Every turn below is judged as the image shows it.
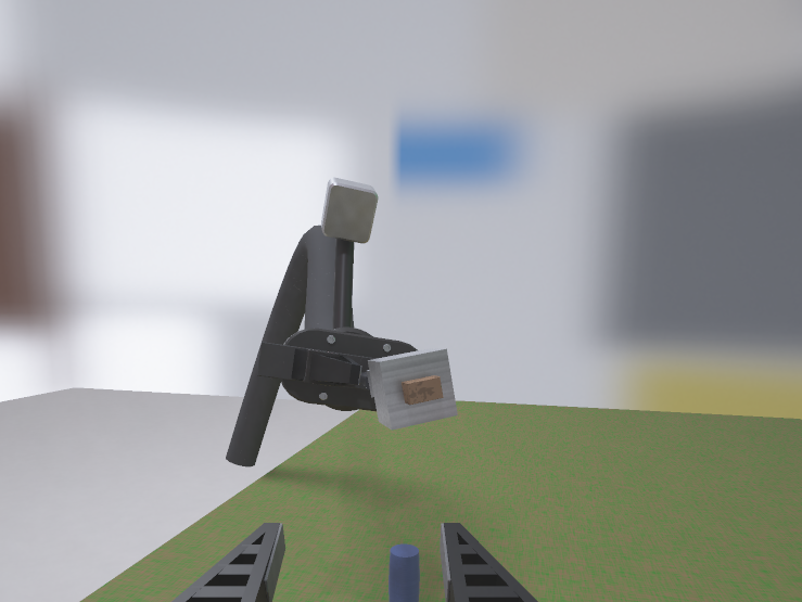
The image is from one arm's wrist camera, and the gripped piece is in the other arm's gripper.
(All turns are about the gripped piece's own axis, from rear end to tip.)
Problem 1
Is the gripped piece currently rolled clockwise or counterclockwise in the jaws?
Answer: Counterclockwise
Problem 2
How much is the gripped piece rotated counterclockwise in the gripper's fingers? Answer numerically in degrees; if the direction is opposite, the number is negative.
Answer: 18.7
